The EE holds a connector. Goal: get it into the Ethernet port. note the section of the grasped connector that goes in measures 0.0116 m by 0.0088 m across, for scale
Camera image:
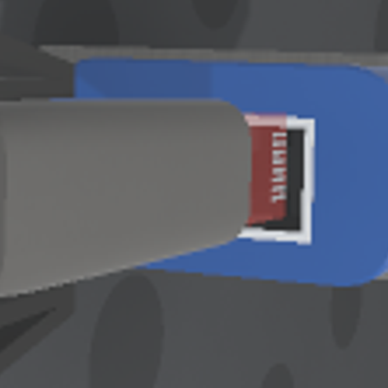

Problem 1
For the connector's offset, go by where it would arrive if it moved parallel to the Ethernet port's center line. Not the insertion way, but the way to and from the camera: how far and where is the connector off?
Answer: 1.0 mm too close to the camera
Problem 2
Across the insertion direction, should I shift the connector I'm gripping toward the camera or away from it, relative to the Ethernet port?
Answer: I should shift it away from the camera.
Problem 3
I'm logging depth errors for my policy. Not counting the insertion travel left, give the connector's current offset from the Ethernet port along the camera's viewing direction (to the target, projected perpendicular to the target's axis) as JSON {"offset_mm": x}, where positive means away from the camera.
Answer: {"offset_mm": -1.0}
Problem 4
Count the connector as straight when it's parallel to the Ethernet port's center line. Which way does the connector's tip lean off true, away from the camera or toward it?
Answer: Toward
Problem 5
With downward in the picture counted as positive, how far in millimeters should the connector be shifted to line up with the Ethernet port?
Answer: +2.0 mm
